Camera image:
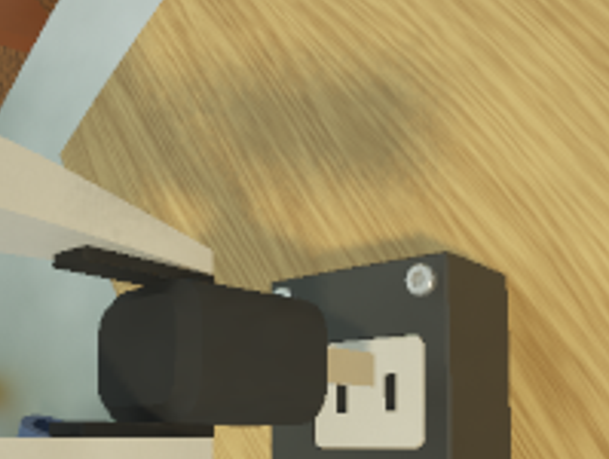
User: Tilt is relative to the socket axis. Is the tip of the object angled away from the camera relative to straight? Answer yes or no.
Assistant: no

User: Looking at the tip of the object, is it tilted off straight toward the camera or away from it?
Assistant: Toward

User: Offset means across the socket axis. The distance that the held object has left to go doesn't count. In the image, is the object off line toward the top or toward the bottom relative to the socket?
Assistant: Toward the top

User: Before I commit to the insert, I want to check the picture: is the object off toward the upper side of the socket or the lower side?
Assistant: It's off toward the upper side in the picture.

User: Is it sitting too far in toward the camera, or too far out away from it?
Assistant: Too far in toward the camera

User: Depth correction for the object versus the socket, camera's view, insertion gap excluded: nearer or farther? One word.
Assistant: farther

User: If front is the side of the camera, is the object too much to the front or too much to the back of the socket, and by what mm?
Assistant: Too much to the front, 4.1 mm.
